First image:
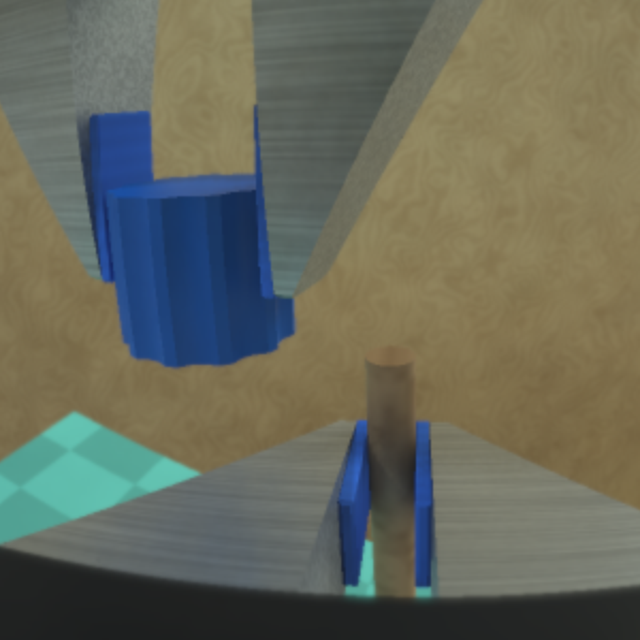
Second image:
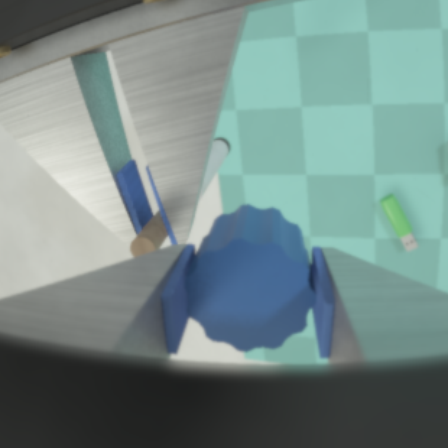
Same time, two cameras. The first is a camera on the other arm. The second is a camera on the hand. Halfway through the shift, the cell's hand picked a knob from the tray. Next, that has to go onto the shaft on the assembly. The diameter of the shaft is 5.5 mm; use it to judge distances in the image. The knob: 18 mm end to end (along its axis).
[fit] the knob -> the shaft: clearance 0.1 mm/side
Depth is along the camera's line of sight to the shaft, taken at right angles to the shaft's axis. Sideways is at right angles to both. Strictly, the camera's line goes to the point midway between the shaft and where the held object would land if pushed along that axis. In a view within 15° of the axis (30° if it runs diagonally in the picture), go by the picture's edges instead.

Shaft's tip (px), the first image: [390, 355]
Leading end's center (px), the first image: [209, 332]
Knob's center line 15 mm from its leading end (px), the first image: [198, 207]
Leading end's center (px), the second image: [254, 254]
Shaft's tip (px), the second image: [142, 249]
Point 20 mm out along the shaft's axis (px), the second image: [107, 297]
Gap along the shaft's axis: 0.02 cm
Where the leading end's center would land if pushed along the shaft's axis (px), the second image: [254, 254]
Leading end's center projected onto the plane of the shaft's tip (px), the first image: [209, 333]
